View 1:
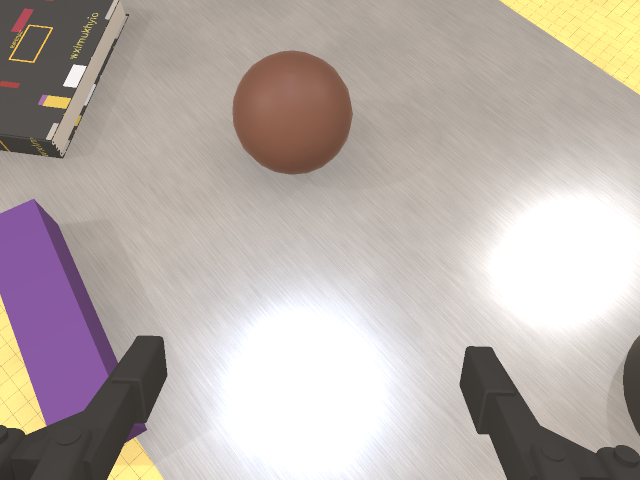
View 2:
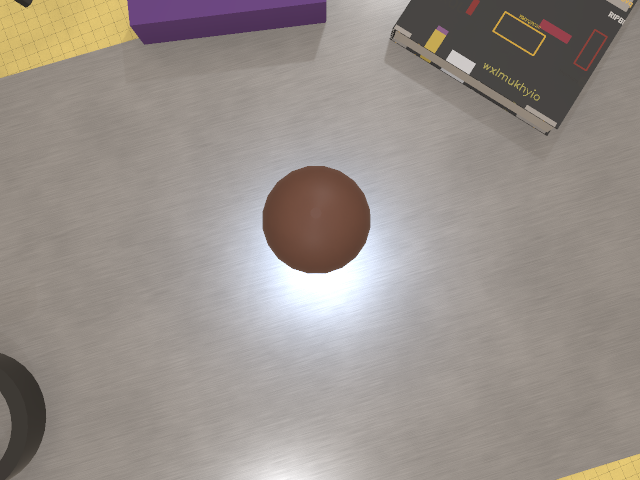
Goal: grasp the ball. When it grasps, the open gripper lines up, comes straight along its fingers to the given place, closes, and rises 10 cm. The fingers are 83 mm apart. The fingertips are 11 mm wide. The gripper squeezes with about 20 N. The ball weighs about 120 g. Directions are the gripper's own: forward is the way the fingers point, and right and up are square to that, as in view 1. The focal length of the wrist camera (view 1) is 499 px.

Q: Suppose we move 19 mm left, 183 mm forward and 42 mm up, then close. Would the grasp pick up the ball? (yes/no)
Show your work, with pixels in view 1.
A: Open fingertips: (219, 105) and (361, 110)
Their height above the table: 48 mm
Way in: clear.
The fingers overlap it by 24 mm from their tips.
Width at the pads: 67 mm
Once gripped, the pads press on it about 15° from head-on.
Weight: about 120 g
Center of mass: (292, 114)
The pads can hold that.
Answer: yes
